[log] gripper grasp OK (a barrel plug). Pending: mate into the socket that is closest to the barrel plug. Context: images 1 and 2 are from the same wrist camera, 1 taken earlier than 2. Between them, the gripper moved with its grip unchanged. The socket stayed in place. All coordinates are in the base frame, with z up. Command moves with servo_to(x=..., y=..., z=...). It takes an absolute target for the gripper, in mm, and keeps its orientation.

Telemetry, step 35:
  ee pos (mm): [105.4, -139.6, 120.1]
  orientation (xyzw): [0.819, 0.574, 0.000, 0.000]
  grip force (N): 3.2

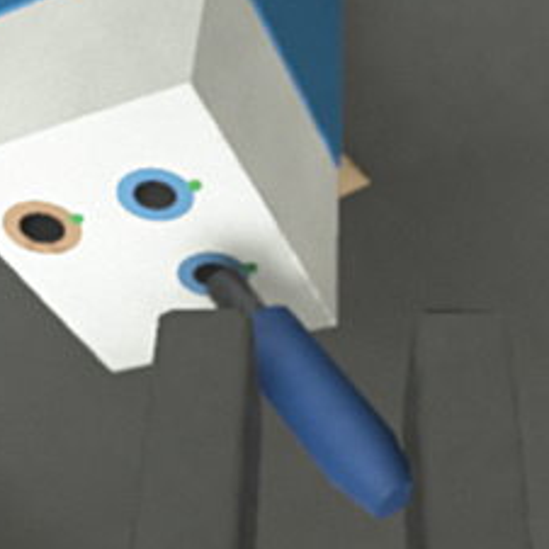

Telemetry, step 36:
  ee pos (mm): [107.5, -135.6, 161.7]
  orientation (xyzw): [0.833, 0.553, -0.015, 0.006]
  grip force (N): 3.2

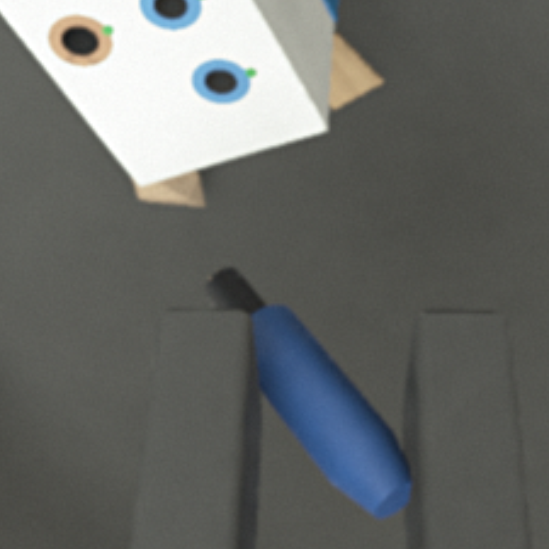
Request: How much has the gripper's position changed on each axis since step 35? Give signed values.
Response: [2.1, 4.0, 41.6]

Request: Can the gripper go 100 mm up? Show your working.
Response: Now at [107.5, -135.6, 161.7]
Move by [0.0, 0.0, 100.0]
x: 107.5 + 0.0 = 107.5
y: -135.6 + 0.0 = -135.6
z: 161.7 + 100.0 = 261.7
Answer: servo_to(x=107.5, y=-135.6, z=261.7)
